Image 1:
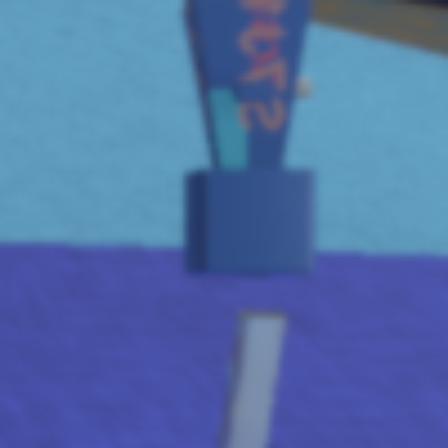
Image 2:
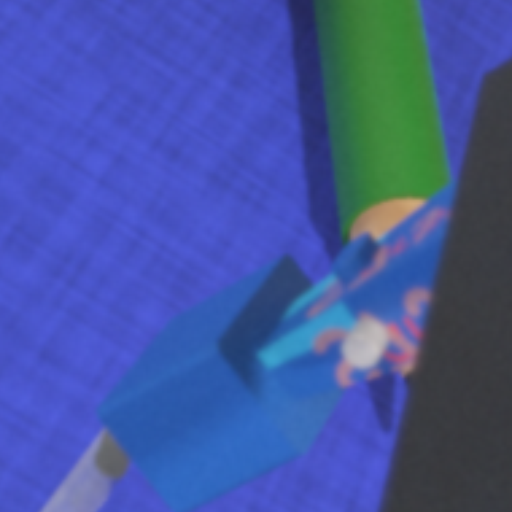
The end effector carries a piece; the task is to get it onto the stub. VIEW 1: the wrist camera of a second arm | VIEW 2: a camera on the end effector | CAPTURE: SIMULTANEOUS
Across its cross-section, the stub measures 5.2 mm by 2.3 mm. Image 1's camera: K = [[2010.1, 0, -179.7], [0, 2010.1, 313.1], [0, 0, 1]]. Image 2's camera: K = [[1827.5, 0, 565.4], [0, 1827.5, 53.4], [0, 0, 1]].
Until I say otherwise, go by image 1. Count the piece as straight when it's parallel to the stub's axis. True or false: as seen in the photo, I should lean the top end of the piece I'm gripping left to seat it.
False
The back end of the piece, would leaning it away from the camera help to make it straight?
No
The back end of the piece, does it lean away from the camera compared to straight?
Yes
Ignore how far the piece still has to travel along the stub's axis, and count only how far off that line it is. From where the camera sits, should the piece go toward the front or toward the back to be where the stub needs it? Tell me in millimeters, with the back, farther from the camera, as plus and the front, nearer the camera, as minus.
-1.1 mm
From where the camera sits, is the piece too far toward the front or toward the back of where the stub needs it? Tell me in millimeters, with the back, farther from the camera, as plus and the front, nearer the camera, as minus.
+1.1 mm
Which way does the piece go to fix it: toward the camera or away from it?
Toward the camera, 1.1 mm.
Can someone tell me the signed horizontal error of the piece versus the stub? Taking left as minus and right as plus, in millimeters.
-1.9 mm
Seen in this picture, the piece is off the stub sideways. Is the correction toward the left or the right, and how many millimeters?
Toward the right, 1.9 mm
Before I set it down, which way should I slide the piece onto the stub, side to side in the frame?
Right
